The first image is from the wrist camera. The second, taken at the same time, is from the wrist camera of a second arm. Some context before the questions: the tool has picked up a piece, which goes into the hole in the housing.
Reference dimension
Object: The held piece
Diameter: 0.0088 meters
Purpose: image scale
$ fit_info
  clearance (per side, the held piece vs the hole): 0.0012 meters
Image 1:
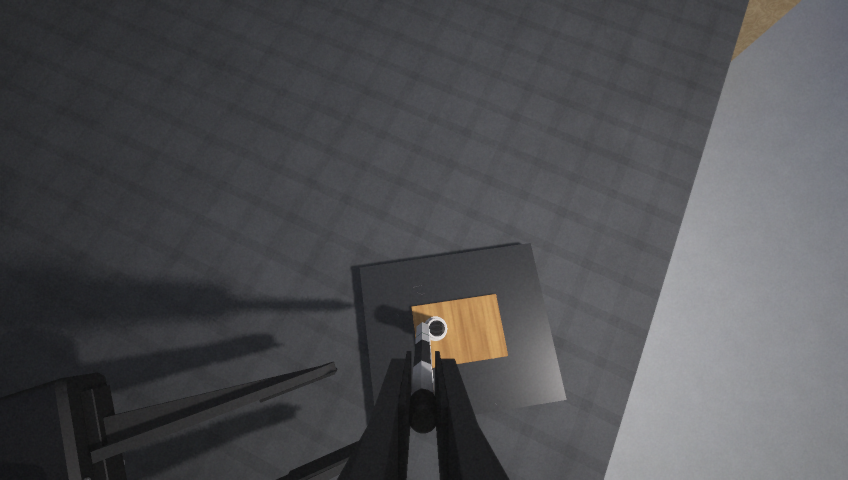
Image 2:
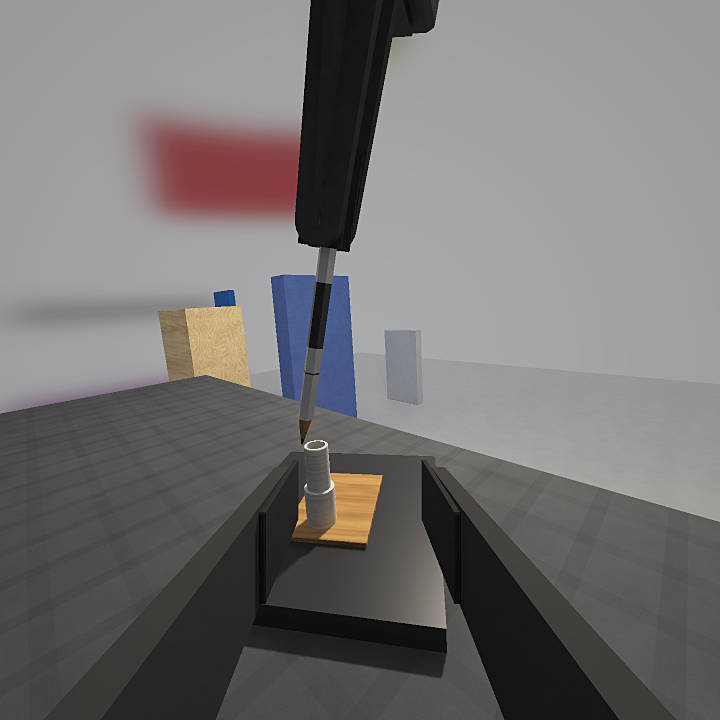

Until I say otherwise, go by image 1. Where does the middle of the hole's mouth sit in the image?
(436,328)

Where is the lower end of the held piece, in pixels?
(423,323)

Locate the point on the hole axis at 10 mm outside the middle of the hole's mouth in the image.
(437,328)

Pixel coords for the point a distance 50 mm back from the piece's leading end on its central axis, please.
(423,343)

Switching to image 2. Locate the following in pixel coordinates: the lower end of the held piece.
(302,444)

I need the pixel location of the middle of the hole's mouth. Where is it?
(315,445)

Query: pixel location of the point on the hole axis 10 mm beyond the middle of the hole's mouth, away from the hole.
(314,429)

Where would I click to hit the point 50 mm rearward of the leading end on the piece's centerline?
(313,359)

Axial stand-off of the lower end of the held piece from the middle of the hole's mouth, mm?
4.5 mm

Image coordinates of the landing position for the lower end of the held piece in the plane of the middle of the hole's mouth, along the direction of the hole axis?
(302,451)

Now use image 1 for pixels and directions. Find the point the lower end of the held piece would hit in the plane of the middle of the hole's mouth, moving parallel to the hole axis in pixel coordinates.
(423,323)

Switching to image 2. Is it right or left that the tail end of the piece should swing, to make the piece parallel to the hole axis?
left

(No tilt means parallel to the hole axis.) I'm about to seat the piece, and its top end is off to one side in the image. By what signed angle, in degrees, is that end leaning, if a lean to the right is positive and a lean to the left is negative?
12°

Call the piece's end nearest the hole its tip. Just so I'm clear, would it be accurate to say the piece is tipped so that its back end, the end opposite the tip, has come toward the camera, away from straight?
Yes

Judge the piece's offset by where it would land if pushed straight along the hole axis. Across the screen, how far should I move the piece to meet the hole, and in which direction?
7.7 mm to the right

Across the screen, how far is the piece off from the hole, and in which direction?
7.7 mm to the left

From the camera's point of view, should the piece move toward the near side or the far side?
Toward the far side.
